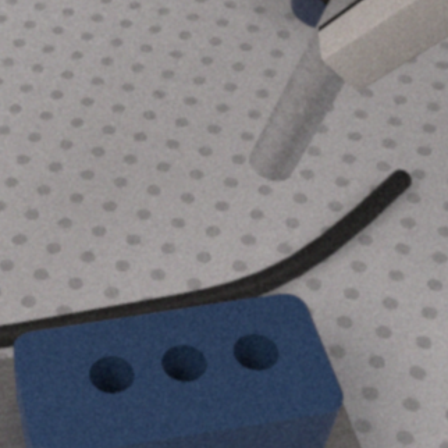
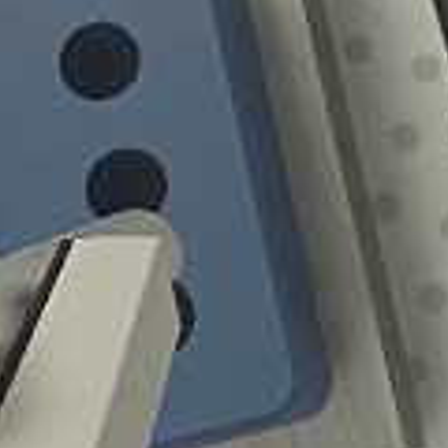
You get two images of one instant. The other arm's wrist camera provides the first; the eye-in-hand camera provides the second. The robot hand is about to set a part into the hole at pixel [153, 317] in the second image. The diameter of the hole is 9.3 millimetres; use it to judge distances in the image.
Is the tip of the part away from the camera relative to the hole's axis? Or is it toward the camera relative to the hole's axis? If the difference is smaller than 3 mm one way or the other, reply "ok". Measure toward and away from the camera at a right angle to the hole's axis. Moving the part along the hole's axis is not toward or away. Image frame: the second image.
toward
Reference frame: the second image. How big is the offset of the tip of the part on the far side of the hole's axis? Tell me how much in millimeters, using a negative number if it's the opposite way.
-9.5
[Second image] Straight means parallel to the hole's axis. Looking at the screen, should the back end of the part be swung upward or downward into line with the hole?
upward
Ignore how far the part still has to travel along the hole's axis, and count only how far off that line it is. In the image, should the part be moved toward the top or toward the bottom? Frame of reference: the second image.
Bottom
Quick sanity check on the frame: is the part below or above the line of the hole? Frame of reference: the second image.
Above
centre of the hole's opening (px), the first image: (256, 352)
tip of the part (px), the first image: (270, 164)
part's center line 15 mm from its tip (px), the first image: (306, 100)
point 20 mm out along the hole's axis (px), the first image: (271, 290)
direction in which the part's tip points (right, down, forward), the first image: [-0.19, 0.54, 0.82]
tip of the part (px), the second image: (136, 255)
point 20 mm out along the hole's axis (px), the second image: (97, 307)
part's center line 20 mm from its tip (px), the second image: (61, 291)
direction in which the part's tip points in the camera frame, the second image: [0.00, -0.07, 1.00]
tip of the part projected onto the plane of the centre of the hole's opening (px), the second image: (248, 287)
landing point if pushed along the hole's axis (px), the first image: (238, 311)
